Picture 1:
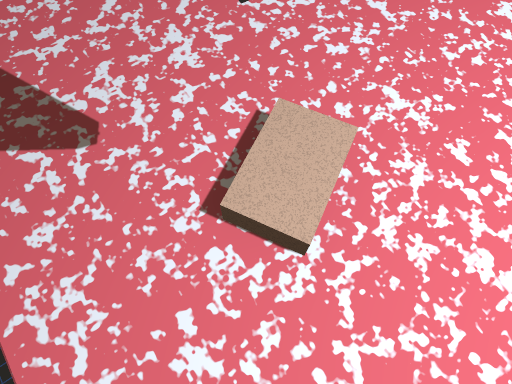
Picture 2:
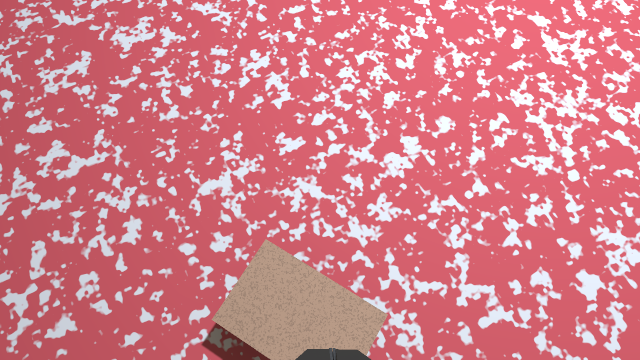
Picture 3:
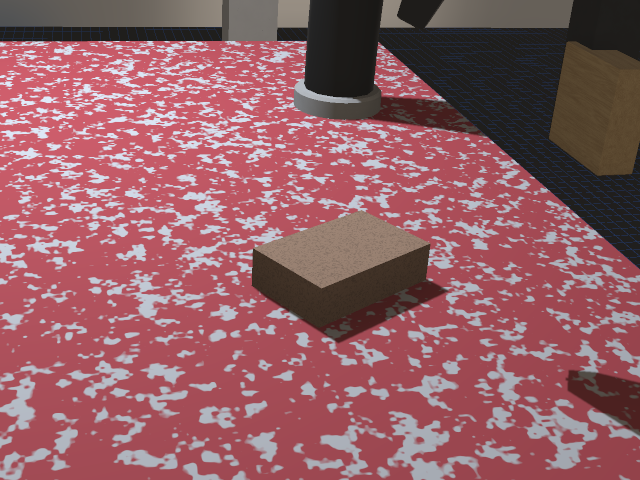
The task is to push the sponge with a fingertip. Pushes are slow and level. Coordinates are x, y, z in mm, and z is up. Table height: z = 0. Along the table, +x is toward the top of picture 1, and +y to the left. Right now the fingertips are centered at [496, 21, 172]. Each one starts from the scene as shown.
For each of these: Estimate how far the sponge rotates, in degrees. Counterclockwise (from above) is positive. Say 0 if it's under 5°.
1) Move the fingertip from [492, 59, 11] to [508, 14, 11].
20
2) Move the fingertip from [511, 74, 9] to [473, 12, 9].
33
